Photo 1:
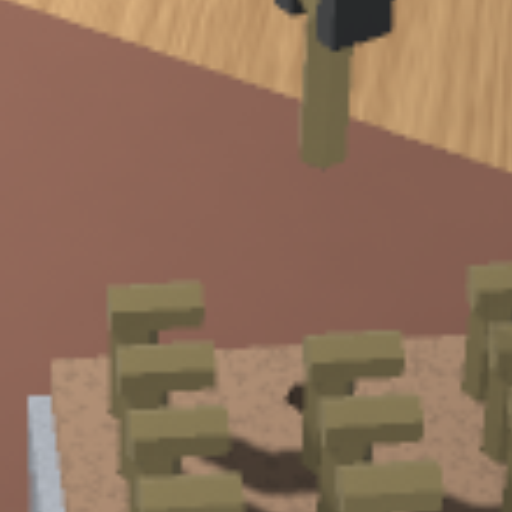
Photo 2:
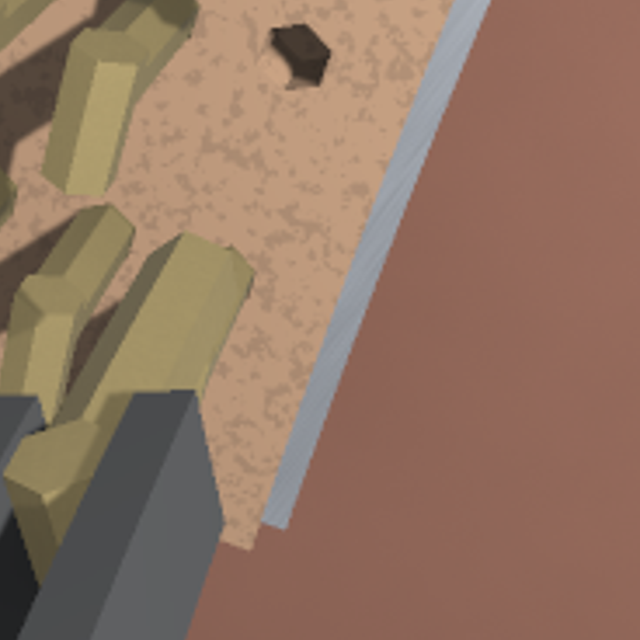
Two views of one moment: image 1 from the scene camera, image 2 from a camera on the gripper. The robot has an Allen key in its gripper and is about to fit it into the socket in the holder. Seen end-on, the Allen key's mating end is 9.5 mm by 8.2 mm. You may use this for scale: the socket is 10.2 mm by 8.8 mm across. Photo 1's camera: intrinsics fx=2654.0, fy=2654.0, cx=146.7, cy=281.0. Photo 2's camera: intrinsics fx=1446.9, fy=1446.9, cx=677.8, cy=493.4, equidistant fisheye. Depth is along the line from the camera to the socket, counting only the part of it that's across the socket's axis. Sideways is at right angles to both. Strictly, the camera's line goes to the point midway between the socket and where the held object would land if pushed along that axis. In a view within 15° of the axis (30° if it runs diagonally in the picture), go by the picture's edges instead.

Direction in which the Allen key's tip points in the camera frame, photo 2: [-0.02, -0.61, 0.79]
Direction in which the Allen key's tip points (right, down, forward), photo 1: [-0.01, 0.79, 0.61]
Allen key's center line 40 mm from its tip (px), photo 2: (62,536)
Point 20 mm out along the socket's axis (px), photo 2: (258,117)

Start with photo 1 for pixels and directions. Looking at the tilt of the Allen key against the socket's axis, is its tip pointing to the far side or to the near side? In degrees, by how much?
0°
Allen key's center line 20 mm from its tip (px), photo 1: (327,64)
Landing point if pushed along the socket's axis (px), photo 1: (307,390)
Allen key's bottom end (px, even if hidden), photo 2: (194,271)

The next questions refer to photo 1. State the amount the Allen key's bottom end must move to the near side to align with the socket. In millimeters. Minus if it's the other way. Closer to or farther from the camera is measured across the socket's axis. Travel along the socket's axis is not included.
2.2

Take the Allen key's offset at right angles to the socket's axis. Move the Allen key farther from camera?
No
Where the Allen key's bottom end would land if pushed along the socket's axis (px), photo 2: (310,62)
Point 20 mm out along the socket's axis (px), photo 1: (315,317)
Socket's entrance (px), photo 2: (294,57)
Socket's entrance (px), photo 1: (310,397)
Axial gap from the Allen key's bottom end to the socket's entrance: 56.1 mm
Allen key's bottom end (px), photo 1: (322,156)
